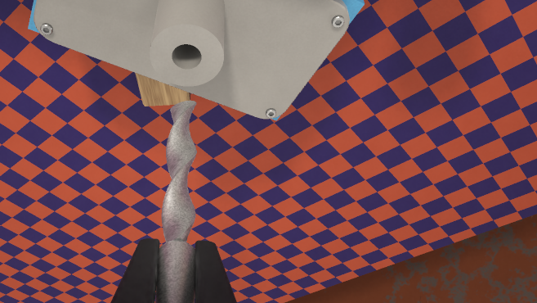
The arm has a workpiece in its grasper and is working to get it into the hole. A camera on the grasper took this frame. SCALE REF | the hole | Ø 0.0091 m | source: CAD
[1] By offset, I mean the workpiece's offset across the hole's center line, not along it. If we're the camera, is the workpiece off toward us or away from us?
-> away from us
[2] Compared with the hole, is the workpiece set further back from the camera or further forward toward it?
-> Further back
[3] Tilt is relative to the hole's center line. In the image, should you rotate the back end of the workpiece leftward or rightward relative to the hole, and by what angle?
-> Leftward, 2°
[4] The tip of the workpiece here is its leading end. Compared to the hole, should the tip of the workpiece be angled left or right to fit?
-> Right.
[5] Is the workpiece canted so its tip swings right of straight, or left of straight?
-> Left
